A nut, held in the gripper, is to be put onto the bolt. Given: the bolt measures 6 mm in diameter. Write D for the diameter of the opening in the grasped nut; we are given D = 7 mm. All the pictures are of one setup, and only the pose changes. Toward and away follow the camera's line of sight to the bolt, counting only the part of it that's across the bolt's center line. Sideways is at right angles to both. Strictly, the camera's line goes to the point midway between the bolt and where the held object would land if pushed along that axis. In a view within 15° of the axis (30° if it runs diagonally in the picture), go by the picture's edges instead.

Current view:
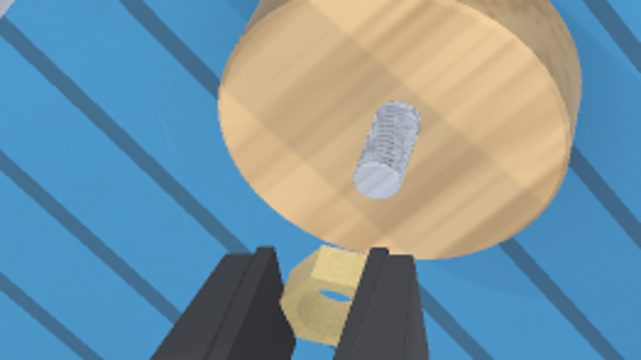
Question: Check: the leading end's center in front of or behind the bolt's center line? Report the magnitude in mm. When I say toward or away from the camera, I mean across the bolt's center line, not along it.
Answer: 0.0 mm
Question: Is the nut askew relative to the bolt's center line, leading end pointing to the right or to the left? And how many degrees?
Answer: 0.0°
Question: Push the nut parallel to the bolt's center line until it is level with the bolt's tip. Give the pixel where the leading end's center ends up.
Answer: [376, 182]
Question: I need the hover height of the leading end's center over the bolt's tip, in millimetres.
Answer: 16.1 mm

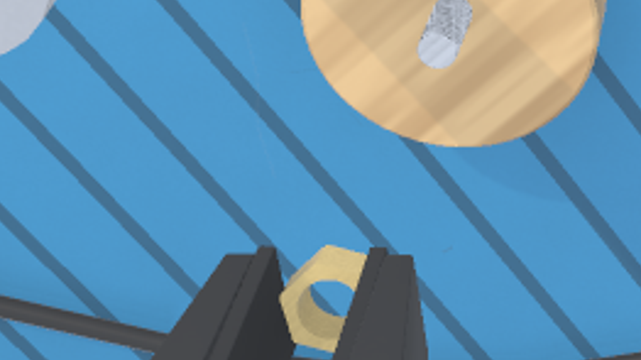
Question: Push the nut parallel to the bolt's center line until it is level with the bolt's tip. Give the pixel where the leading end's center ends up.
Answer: [436, 52]
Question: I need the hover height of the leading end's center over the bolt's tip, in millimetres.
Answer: 50.9 mm

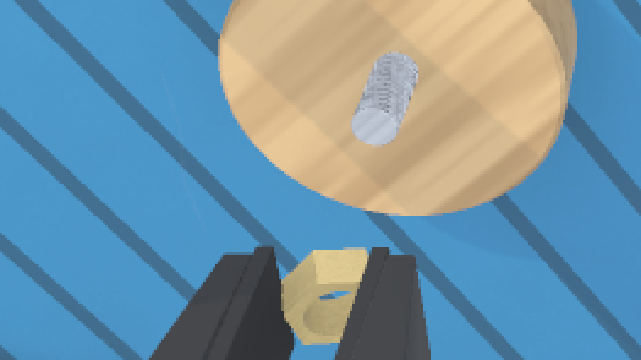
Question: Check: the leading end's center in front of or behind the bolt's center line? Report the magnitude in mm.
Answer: Behind, 4.0 mm
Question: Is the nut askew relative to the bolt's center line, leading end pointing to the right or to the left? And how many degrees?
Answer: Left, 21.0°
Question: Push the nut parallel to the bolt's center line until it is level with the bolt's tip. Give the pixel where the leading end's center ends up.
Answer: [378, 155]
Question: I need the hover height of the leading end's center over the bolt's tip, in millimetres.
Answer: 21.3 mm
